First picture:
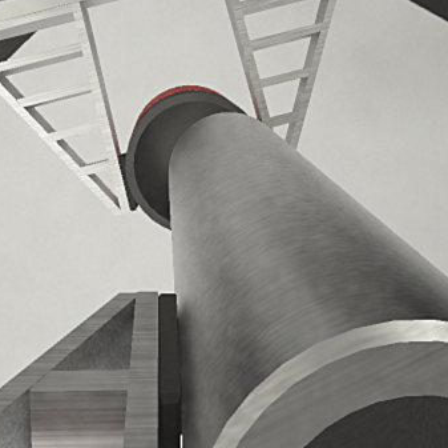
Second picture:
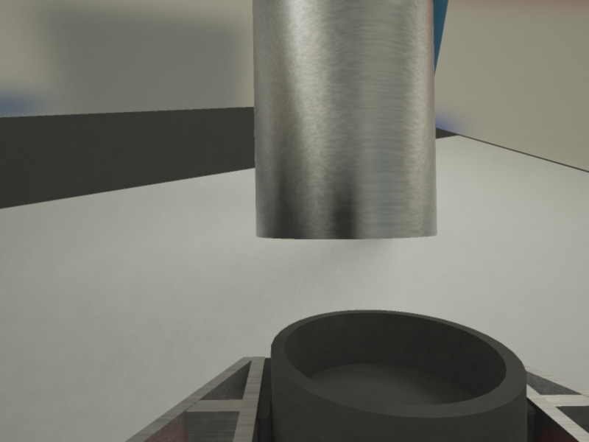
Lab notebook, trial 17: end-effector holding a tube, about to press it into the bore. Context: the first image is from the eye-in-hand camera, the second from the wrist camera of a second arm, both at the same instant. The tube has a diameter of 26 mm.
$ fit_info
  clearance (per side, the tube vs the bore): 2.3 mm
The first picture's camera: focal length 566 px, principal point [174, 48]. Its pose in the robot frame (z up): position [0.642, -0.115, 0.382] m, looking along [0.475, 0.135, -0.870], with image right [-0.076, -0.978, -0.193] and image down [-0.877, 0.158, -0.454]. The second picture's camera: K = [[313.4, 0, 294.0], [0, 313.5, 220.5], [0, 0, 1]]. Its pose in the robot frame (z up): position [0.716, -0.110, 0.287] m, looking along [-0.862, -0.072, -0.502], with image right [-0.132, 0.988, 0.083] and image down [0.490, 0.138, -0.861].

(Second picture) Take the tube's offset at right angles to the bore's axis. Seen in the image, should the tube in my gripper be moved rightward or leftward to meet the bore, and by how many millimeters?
Rightward, 6.0 mm
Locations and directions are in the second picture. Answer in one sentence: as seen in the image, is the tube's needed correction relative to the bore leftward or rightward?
Its needed correction is rightward.
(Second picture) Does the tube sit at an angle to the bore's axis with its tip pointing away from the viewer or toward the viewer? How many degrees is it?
1° toward
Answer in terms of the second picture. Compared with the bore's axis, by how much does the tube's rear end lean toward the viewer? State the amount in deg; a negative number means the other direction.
-1
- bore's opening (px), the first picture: [196, 163]
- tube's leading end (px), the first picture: [229, 172]
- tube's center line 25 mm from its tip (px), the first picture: [246, 208]
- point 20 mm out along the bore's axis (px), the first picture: [202, 183]
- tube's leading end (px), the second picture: [342, 234]
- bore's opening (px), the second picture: [384, 344]
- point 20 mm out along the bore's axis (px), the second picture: [382, 212]
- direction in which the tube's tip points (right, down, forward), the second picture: [0.02, 1.00, 0.00]
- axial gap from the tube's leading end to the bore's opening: 16.7 mm
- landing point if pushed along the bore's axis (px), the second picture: [344, 344]
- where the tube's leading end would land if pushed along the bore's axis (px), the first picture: [220, 158]
